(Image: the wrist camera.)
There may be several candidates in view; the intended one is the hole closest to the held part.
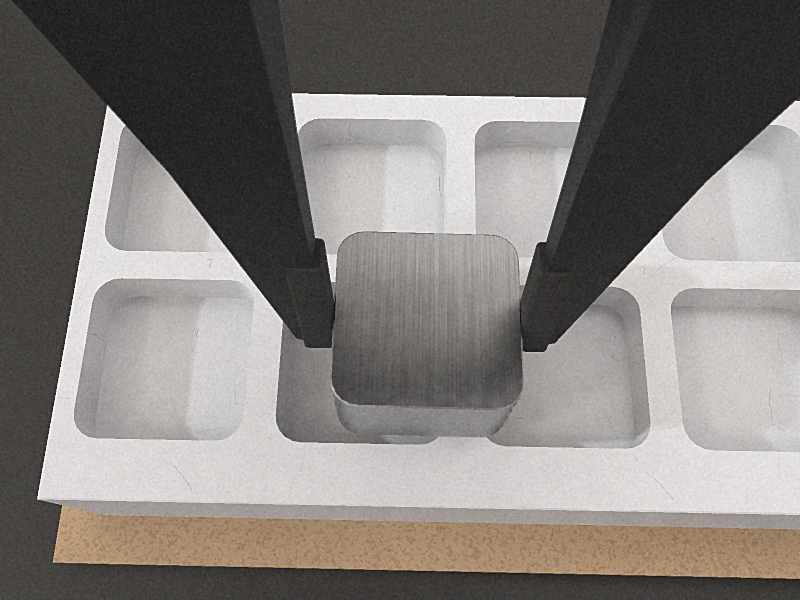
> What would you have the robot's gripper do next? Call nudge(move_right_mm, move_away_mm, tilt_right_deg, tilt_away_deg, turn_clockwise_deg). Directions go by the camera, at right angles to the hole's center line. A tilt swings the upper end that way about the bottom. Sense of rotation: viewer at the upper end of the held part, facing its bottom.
nudge(-13.8, 0.0, -1, -2, 0)
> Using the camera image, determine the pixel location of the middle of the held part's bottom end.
[422, 354]
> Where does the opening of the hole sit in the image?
[363, 359]
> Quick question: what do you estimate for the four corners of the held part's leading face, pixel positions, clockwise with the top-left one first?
[343, 277], [501, 281], [506, 438], [335, 434]
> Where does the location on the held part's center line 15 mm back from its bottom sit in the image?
[425, 332]
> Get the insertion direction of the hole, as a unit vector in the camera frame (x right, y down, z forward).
[0.00, 0.35, 0.94]
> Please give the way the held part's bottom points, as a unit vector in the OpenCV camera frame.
[-0.02, 0.38, 0.92]
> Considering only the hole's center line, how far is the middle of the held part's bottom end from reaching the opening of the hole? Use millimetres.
2.1 mm
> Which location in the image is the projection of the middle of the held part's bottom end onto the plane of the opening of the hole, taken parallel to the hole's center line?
[421, 357]
